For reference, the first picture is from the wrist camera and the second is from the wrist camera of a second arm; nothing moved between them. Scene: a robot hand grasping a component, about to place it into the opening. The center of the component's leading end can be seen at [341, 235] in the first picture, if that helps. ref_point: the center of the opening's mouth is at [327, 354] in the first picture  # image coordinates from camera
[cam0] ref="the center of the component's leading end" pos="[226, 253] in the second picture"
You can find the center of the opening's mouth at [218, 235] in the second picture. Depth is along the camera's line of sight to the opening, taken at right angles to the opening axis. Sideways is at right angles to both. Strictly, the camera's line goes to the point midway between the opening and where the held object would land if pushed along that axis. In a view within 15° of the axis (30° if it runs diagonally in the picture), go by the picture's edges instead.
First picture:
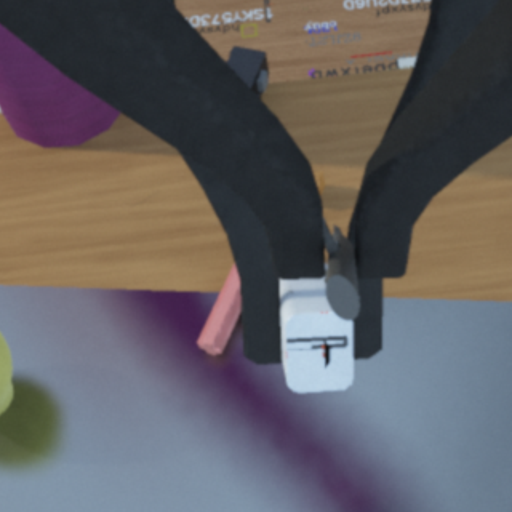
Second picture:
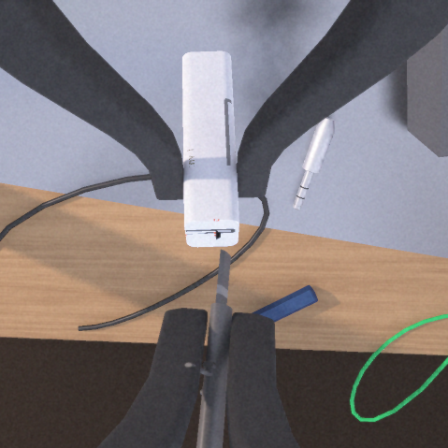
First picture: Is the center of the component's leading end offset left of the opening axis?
no

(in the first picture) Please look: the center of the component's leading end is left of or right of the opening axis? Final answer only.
right

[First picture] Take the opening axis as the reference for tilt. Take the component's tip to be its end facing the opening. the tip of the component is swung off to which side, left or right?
right

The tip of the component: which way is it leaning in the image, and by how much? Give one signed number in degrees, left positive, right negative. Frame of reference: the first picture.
-6°

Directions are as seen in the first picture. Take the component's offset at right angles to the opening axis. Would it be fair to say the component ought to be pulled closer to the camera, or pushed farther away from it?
pushed

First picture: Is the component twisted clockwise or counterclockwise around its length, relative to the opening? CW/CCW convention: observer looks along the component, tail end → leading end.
counterclockwise
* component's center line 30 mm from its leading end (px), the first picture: [342, 282]
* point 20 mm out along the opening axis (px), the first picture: [340, 392]
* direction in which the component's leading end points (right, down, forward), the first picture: [0.00, -0.37, 0.93]
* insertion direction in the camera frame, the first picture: [-0.12, -0.37, 0.92]
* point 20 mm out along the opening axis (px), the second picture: [220, 315]
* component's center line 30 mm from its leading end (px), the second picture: [212, 417]
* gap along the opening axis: 14.8 mm
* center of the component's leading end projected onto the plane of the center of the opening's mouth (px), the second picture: [223, 183]
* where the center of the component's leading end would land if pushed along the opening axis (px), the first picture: [331, 218]

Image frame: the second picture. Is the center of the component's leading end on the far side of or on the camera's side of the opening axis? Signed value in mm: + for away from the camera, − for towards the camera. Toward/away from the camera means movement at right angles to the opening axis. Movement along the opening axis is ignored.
-25.6
